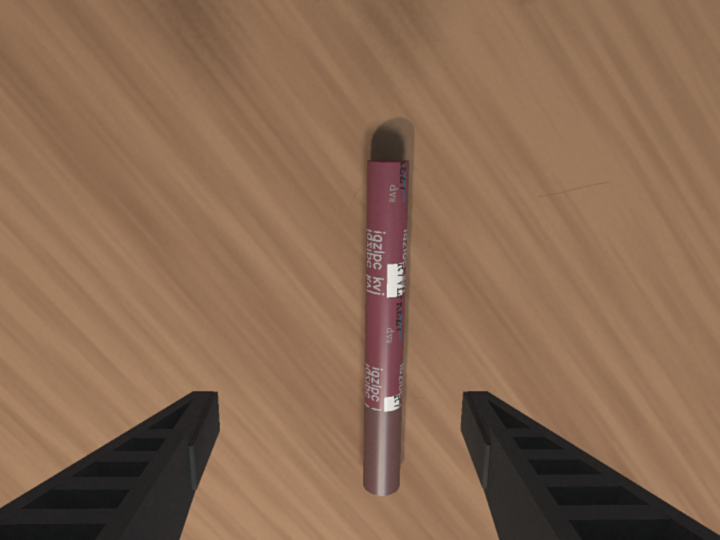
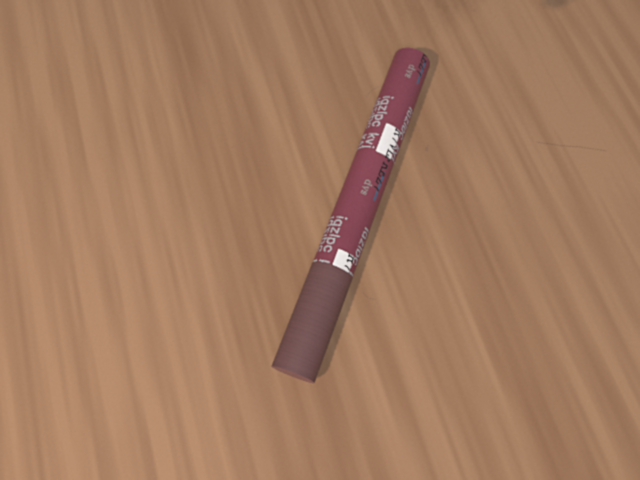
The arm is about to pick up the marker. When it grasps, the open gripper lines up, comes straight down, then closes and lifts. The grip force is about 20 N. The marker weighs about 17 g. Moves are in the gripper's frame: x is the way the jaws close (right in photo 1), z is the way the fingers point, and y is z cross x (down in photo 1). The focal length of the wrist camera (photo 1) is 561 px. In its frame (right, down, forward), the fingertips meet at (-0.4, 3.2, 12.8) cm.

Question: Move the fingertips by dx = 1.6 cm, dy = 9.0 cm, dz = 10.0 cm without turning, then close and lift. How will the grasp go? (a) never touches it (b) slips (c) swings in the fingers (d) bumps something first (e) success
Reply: e

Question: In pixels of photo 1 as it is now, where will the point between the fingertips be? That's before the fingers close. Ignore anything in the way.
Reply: (376, 480)

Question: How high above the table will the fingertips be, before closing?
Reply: 0.7 cm

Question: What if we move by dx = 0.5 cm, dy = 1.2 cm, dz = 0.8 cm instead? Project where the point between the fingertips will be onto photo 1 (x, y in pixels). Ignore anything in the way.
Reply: (359, 438)

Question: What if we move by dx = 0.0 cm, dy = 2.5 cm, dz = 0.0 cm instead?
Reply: (340, 504)

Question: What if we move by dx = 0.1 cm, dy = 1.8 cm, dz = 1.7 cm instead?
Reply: (345, 438)

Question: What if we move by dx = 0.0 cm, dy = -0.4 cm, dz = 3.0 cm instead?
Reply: (342, 343)
